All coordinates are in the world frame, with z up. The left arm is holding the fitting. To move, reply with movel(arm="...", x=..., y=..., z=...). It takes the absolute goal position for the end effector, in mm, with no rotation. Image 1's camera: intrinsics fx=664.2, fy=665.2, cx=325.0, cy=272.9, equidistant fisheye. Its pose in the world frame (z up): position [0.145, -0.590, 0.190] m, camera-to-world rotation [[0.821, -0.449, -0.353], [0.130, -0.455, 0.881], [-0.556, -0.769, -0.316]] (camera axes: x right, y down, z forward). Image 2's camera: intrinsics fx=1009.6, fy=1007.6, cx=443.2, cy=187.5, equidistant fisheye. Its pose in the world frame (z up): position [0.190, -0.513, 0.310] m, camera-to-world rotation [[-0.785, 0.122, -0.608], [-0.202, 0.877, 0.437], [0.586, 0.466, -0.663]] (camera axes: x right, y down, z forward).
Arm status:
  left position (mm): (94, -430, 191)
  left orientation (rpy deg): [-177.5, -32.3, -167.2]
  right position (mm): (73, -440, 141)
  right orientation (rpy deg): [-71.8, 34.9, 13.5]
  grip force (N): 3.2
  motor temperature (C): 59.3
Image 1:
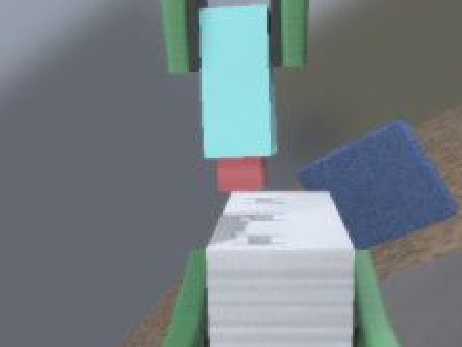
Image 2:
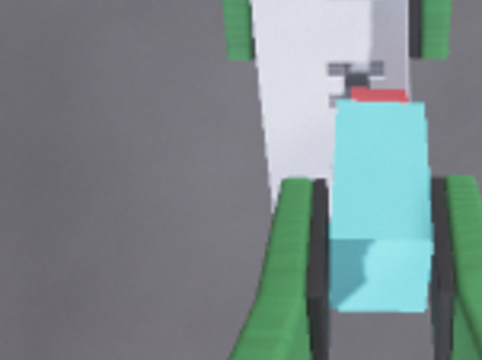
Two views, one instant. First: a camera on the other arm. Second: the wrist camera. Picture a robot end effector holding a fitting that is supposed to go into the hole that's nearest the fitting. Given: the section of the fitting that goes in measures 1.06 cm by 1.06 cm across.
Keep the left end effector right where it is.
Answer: movel(arm="left", x=94, y=-430, z=191)
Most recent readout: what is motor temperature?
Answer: 59.3 C
